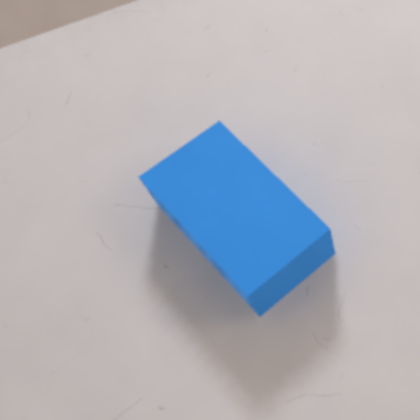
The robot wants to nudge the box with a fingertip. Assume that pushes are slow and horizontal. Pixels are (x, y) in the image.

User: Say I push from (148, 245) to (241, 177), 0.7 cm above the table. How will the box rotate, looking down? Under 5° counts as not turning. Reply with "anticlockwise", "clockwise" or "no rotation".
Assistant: clockwise
